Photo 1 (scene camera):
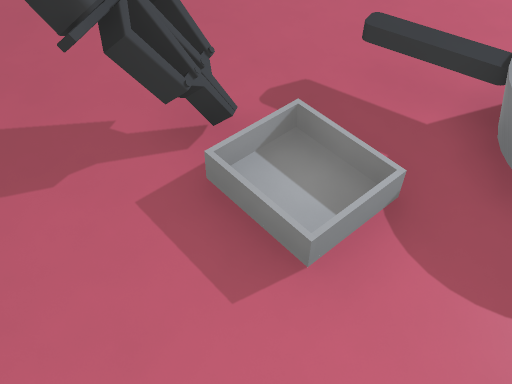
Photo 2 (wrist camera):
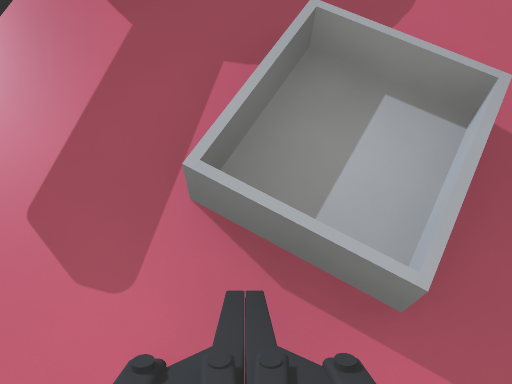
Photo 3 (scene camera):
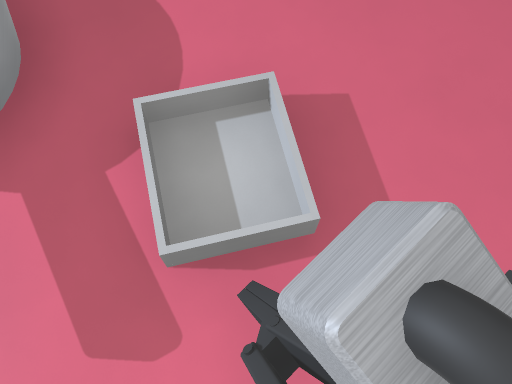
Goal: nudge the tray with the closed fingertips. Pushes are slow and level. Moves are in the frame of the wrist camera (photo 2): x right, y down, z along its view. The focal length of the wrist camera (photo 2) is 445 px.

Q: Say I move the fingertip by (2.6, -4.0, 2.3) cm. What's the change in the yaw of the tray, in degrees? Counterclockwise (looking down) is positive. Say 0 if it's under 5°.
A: 0

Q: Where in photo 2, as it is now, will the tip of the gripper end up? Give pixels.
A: (322, 185)
